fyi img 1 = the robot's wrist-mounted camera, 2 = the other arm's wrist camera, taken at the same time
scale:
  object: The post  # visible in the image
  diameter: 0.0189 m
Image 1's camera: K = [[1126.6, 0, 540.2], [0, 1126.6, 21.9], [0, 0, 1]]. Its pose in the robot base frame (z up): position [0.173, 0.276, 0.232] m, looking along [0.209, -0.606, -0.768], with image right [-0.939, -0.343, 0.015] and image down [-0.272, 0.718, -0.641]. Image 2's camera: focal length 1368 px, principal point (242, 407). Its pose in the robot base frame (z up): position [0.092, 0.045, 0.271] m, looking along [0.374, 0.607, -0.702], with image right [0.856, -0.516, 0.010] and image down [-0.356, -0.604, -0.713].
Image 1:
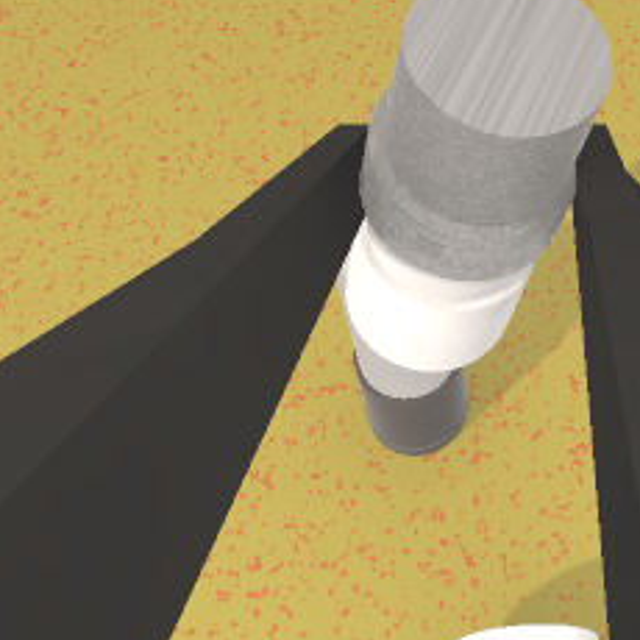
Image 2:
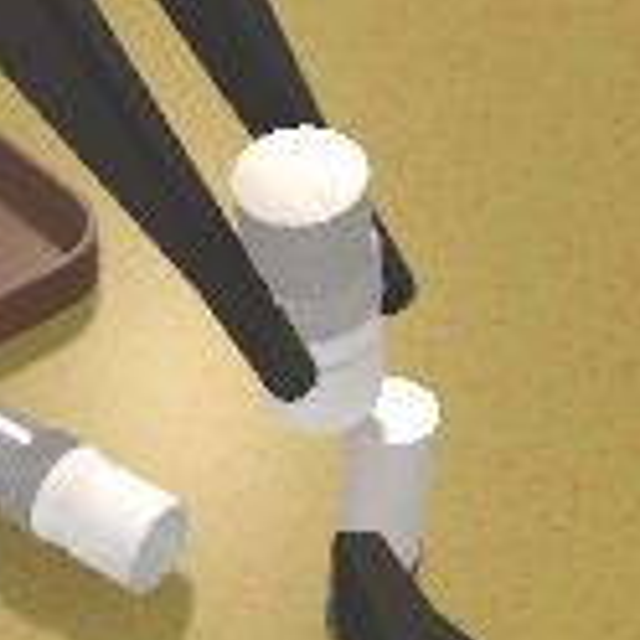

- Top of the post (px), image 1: (387, 234)
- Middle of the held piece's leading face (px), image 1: (429, 291)
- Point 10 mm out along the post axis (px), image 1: (381, 201)
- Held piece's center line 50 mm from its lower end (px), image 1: (492, 97)
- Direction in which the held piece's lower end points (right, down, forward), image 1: [-0.22, 0.63, 0.75]
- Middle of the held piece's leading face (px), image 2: (323, 384)
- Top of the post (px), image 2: (393, 409)
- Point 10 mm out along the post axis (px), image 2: (397, 374)
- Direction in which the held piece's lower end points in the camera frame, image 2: [0.12, 0.59, 0.80]
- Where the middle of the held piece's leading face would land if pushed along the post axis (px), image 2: (321, 403)
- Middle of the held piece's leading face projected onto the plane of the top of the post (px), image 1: (432, 307)
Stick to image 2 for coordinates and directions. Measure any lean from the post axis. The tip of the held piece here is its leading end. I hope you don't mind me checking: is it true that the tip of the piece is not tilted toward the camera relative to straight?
Yes
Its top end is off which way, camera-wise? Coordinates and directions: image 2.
Toward the camera.
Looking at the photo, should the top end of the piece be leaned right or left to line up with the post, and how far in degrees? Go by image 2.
Right, 6.0°
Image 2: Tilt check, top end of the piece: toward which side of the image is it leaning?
Left
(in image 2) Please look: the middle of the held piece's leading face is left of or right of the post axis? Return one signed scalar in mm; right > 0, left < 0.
-14.9
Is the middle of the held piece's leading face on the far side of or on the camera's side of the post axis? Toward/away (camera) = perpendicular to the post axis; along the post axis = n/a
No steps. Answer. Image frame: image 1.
Camera's side
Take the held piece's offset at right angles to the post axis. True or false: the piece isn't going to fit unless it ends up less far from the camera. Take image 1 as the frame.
False
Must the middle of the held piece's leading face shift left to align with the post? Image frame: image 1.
Yes
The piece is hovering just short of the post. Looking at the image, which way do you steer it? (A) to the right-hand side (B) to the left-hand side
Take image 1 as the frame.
B
